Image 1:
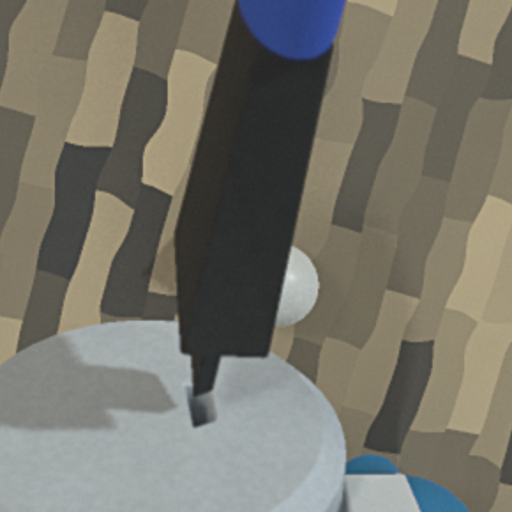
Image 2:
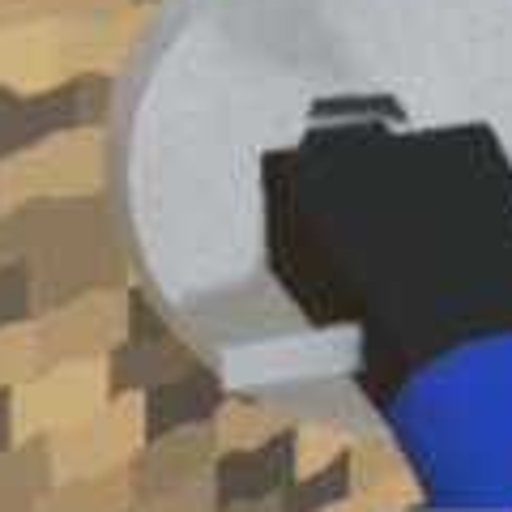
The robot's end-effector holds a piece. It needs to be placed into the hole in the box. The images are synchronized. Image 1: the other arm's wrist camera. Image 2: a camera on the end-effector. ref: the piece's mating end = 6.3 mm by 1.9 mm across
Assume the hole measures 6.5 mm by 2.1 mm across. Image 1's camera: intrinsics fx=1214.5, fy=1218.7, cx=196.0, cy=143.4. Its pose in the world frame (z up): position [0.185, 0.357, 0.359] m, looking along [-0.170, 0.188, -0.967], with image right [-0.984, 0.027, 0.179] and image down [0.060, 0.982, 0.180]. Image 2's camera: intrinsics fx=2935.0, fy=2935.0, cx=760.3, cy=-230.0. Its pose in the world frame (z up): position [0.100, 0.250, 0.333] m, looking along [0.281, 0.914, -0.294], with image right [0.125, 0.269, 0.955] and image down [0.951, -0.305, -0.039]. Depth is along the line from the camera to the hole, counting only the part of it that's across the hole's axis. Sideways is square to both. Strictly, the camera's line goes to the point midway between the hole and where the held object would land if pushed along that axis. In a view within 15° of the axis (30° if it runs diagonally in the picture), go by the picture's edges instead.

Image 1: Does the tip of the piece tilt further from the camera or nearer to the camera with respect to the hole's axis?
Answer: Further
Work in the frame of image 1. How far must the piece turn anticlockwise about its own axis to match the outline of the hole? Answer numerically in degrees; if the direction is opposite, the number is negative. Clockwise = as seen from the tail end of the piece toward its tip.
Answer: 3
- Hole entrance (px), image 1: (200, 403)
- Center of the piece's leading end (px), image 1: (201, 369)
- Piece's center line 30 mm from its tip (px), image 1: (257, 132)
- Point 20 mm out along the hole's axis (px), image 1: (203, 208)
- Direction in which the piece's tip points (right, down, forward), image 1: [-0.13, 0.71, 0.70]
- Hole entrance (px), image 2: (353, 114)
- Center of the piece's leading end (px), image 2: (344, 138)
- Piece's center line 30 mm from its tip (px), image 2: (453, 312)
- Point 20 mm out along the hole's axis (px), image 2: (290, 260)
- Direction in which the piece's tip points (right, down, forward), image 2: [-0.32, -0.17, 0.93]
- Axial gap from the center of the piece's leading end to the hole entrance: 3.8 mm
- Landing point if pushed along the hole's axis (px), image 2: (354, 113)
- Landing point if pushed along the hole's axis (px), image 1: (200, 403)
